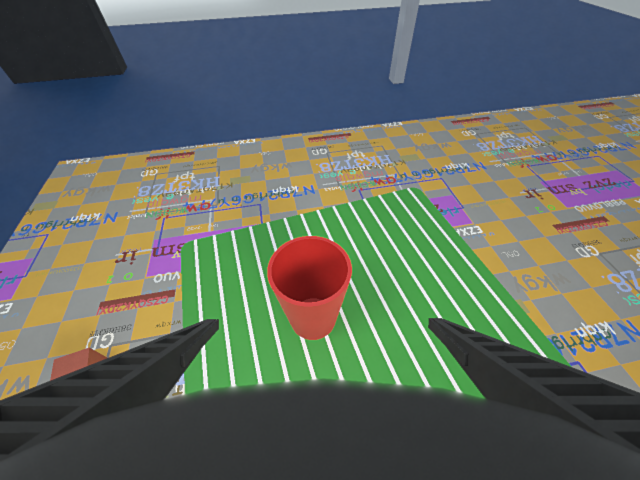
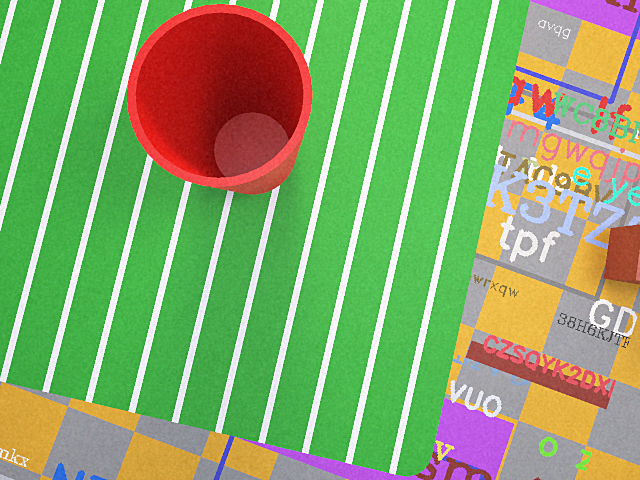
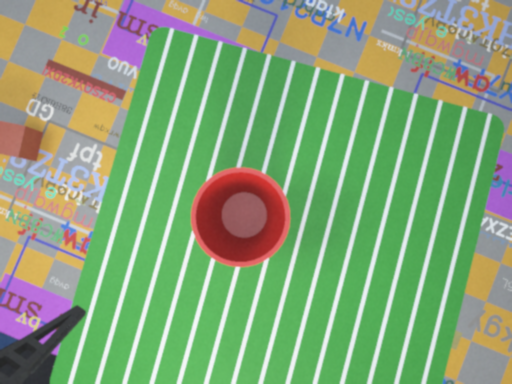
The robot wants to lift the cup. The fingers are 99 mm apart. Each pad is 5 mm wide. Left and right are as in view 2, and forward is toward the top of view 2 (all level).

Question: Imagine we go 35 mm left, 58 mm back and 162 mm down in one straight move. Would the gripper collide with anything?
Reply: No.
